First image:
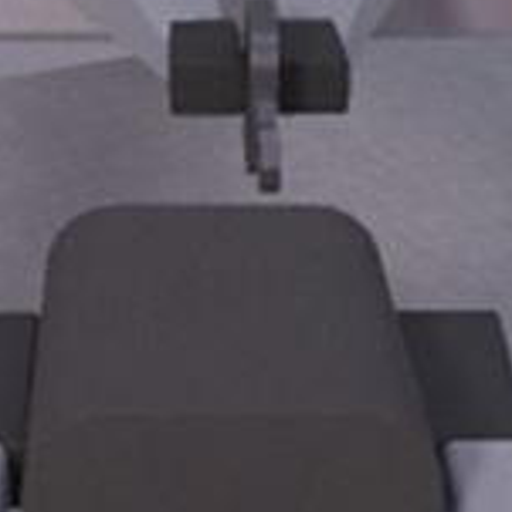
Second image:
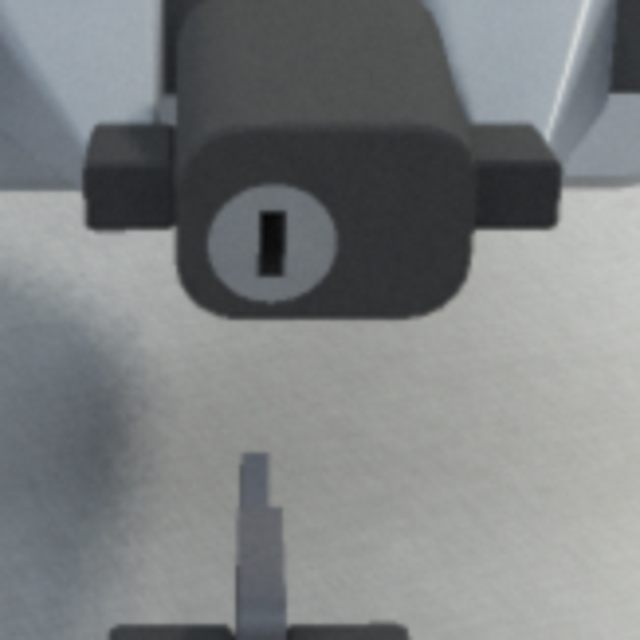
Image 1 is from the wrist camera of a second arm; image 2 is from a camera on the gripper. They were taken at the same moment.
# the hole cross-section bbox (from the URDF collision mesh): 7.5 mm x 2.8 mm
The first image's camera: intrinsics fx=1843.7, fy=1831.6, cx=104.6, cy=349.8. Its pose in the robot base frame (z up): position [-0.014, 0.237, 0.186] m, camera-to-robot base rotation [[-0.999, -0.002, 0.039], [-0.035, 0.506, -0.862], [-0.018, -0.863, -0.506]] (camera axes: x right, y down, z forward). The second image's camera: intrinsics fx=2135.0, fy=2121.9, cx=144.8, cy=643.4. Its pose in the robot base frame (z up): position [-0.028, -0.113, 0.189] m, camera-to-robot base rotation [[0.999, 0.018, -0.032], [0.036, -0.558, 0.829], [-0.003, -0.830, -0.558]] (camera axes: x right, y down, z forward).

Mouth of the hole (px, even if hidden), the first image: [269, 328]
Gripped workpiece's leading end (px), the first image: [271, 176]
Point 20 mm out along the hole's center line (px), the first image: [256, 238]
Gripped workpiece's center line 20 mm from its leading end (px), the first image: [262, 111]
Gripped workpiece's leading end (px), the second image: [253, 465]
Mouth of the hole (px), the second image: [272, 244]
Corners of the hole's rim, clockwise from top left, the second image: [259, 210], [287, 210], [284, 277], [257, 277]
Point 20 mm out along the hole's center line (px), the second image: [279, 338]
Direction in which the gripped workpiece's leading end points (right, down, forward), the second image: [0.03, -0.58, 0.81]
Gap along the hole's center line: 40.3 mm
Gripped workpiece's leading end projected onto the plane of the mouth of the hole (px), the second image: [243, 257]
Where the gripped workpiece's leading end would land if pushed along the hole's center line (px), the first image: [300, 342]
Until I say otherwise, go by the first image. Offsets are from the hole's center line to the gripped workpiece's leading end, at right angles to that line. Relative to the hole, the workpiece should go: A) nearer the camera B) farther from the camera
A
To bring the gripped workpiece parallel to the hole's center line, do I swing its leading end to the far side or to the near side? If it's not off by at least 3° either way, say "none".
none
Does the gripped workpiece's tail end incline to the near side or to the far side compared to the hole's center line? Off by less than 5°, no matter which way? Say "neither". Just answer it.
neither
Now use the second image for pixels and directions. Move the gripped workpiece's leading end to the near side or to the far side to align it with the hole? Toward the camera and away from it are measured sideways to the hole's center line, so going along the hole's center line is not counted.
Near side
